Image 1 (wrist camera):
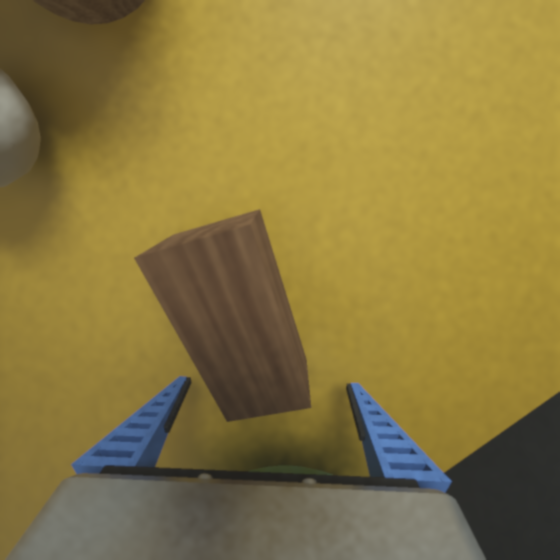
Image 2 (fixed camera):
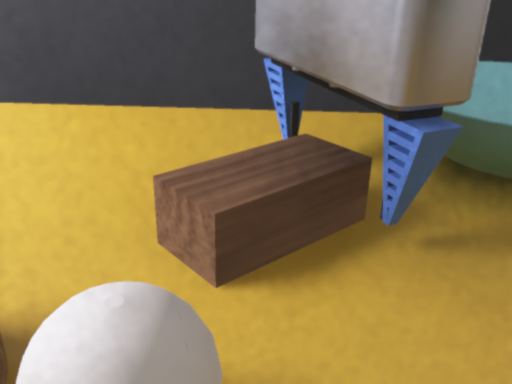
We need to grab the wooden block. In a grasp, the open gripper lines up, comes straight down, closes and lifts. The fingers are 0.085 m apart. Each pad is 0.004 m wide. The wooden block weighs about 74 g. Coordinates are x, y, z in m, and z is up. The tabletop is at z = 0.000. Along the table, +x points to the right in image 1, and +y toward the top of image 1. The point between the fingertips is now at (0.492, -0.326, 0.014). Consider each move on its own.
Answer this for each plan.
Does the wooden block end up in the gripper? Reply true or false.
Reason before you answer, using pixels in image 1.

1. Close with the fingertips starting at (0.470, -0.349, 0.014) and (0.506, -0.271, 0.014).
Open fingertips: (233, 410) and (297, 297)
Their height above the table: 0.014 m
Way in: clear.
The fingers overlap it by 0.018 m from their tips.
They meet a corner or a slope.
That's too steep for friction to hold.
Answer: false

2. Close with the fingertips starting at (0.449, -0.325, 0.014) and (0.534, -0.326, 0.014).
Open fingertips: (191, 379) and (346, 385)
Their height above the table: 0.014 m
Way in: clear.
The fingers overlap it by 0.018 m from their tips.
They meet a corner or a slope.
That's too steep for friction to hold.
Answer: false

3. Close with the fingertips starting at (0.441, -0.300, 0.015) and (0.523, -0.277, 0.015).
Open fingertips: (166, 345) and (333, 310)
Their height above the table: 0.015 m
Way in: clear.
The fingers overlap it by 0.017 m from their tips.
Width at the pads: 0.042 m
Once gripped, the pads press on it head-on.
Weight: about 74 g
Center of mass: (242, 321), 0.005 m horizontally from the middle of where it's gripped
The pads can hold that.
Answer: true

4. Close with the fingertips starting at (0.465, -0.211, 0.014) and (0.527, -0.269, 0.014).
Open fingertips: (185, 144) and (344, 293)
Their height above the table: 0.014 m
Way in: clear.
The fingers overlap it by 0.018 m from their tips.
They meet a corner or a slope.
That's too steep for friction to hold.
Answer: false

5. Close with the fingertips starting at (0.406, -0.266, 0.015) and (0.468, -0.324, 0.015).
Open fingertips: (74, 285) and (223, 382)
Their height above the table: 0.015 m
Way in: a finger hits the wooden block at (220, 410).
Answer: false
